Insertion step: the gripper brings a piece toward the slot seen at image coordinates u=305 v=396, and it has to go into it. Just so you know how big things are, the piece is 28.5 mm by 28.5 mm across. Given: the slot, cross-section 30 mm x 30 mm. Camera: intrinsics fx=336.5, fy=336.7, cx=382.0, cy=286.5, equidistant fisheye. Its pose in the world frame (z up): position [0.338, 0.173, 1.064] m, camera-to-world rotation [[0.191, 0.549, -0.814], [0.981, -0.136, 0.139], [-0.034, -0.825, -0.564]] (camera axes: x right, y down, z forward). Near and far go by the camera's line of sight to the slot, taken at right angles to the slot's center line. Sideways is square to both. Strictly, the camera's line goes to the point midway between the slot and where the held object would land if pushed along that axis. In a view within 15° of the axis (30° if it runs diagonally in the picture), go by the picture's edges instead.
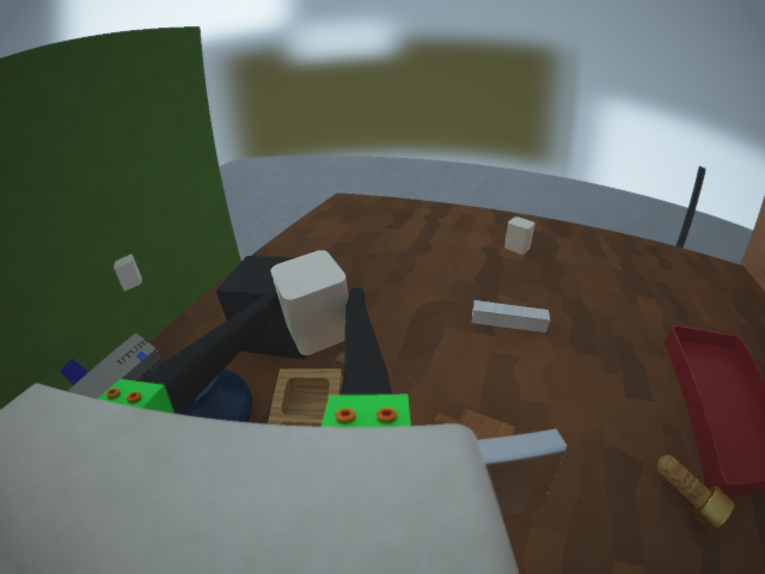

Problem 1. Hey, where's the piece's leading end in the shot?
(318, 328)

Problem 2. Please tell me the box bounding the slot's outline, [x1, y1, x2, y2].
[280, 377, 330, 416]

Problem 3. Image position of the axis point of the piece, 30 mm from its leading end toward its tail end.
(308, 281)

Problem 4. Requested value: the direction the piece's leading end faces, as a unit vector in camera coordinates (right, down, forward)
[0.03, 0.77, 0.63]

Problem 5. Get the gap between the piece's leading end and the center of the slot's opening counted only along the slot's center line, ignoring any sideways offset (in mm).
64 mm

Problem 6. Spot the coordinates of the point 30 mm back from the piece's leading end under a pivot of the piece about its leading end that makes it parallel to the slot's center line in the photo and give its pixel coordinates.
(308, 281)

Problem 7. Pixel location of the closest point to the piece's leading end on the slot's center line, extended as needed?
(281, 328)

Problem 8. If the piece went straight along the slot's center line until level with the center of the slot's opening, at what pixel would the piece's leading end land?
(335, 396)

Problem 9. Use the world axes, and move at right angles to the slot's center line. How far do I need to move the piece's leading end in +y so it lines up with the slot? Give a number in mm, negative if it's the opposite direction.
-20

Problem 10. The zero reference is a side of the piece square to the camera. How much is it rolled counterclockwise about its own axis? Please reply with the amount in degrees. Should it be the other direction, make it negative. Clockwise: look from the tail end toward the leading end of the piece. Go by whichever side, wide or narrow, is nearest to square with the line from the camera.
12

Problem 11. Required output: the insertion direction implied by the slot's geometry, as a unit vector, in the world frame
[-0.08, 0.02, -1.00]

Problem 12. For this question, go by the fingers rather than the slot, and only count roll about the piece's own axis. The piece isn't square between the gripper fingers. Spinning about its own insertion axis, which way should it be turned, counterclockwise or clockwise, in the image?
clockwise

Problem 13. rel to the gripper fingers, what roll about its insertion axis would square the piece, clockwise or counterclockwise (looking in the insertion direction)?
clockwise

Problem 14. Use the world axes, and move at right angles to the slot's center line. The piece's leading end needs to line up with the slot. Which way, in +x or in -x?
-x

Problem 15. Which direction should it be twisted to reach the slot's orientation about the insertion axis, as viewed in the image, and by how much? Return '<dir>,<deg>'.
clockwise,29

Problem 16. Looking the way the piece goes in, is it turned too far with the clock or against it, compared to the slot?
Against it

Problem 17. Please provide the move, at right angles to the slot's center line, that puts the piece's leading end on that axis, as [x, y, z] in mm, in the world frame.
[-3.5, -19.8, 0.0]

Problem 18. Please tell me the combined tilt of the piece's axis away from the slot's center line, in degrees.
0 deg
